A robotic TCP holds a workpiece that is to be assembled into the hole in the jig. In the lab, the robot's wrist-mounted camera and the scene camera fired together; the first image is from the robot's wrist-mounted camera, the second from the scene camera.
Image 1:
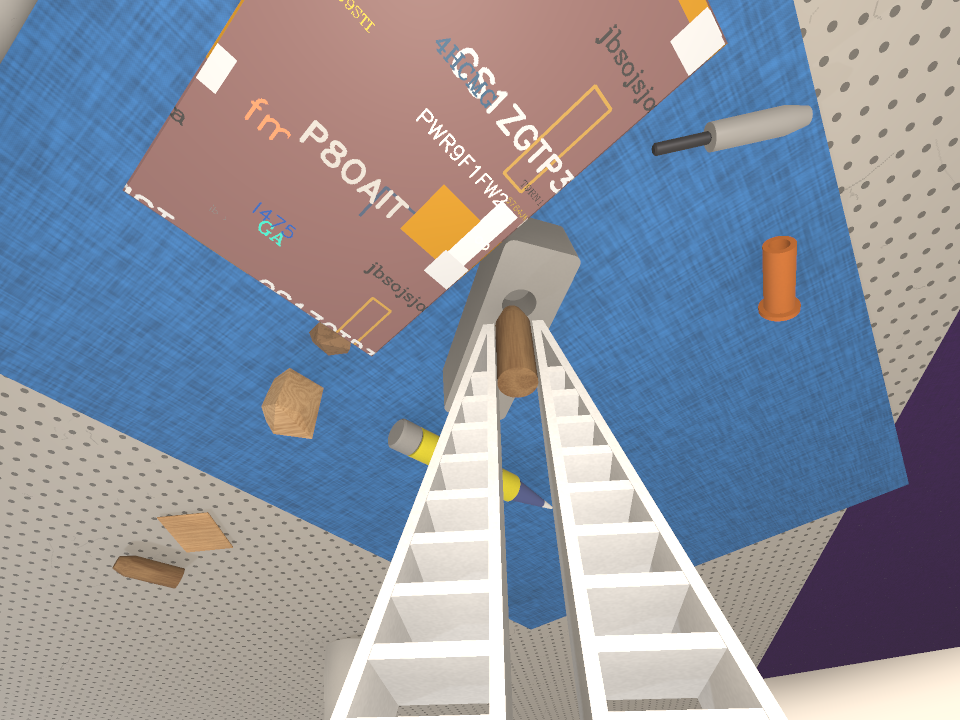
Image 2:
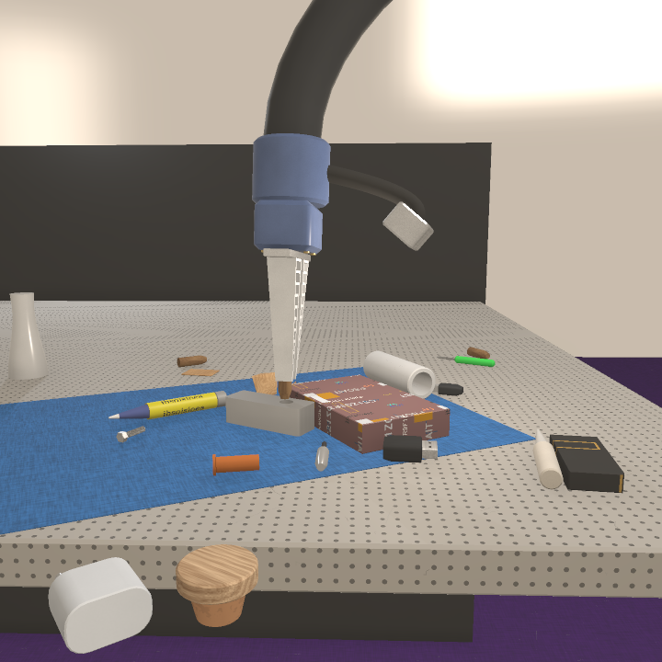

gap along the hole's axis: 2.0 mm
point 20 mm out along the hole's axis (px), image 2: [286, 379]
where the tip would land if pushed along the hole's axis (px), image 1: [510, 310]
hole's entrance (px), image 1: [519, 304]
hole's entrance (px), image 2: [286, 401]
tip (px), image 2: [284, 398]
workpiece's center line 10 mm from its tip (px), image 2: [284, 386]
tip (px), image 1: [511, 313]

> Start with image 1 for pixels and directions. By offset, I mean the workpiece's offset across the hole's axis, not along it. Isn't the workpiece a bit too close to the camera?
No

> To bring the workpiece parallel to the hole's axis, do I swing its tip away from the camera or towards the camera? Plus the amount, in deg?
2° towards

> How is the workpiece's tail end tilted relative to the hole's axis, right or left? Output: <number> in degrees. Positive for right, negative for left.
-5

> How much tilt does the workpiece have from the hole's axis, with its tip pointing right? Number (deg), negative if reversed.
+5
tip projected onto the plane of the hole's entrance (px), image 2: [284, 400]
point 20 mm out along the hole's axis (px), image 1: [529, 339]
